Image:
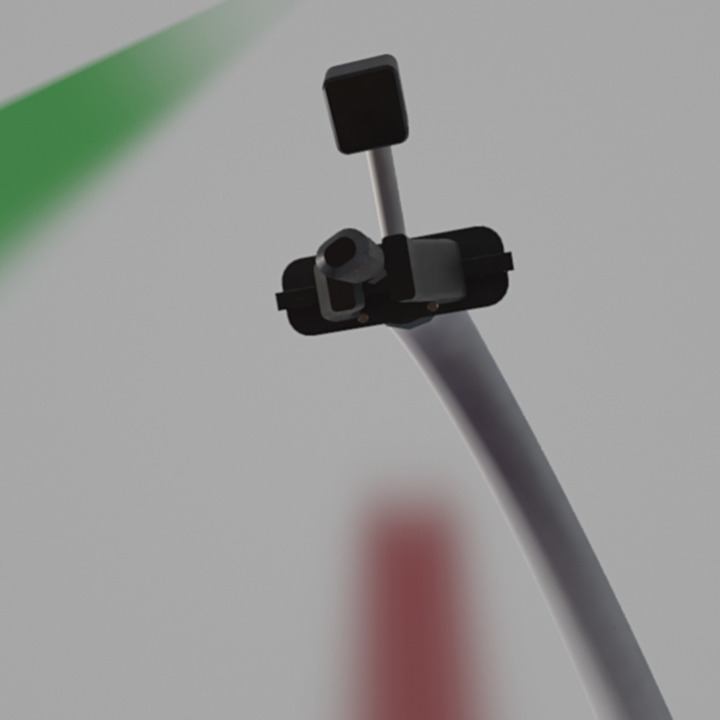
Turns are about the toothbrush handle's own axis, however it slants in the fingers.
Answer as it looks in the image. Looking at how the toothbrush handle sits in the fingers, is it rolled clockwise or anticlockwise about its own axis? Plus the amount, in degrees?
anticlockwise, 26 deg
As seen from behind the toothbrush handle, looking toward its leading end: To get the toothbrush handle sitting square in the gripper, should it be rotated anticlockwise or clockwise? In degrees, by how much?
anticlockwise, 26 deg
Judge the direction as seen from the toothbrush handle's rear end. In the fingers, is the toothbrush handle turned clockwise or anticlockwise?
clockwise
